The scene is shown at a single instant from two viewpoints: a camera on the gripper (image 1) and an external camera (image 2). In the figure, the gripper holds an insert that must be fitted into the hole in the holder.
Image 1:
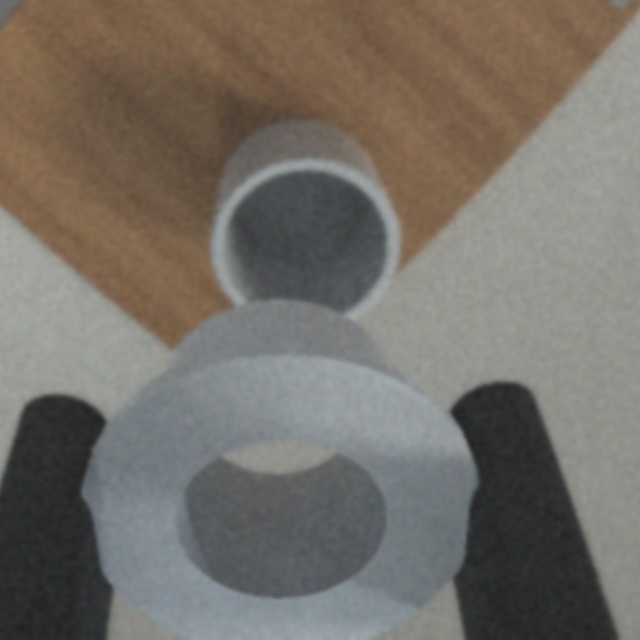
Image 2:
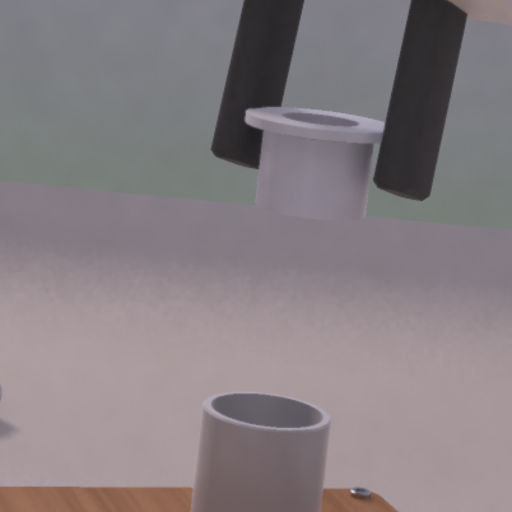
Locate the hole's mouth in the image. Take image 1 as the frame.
[306, 248]
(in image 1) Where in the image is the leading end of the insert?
[278, 406]
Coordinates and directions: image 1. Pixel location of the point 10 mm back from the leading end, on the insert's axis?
[280, 466]
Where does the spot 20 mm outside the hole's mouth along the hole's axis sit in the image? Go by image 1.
[313, 308]
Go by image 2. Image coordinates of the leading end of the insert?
[310, 208]
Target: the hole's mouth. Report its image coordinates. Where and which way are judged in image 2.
[267, 410]
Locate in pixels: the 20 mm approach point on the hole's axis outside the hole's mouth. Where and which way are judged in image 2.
[278, 313]
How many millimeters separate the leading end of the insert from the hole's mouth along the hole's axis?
42.4 mm
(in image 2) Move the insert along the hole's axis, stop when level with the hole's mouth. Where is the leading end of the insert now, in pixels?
[286, 415]
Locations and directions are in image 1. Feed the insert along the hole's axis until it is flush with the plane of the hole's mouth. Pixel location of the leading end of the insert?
[273, 248]
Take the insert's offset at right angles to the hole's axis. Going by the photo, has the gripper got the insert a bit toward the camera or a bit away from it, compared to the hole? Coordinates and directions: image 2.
A bit toward the camera, 2.1 mm.
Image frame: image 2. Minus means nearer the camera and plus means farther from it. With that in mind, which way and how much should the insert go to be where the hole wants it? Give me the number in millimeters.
+2.1 mm
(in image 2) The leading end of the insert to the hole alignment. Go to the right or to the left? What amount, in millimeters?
3.9 mm left
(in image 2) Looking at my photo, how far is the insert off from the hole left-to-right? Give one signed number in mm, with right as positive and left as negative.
+3.9 mm
